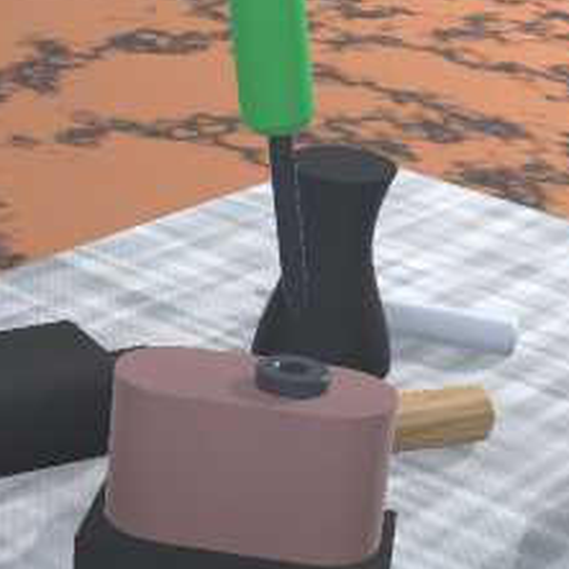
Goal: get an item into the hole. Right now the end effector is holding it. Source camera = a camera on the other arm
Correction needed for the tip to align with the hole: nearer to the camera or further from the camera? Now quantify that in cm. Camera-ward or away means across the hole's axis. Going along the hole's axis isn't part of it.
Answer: 0.3 cm nearer
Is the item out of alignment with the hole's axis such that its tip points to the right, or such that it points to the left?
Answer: right
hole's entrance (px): (293,367)
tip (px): (297,322)
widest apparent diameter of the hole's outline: 33 px
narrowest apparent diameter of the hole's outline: 12 px
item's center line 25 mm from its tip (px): (284,181)
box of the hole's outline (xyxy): [276, 361, 309, 373]
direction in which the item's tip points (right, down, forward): [0.12, 0.94, 0.31]
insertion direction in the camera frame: [-0.08, 0.95, 0.31]
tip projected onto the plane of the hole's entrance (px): (293,362)
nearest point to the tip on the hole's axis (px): (297,326)
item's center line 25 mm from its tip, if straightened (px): (313,180)
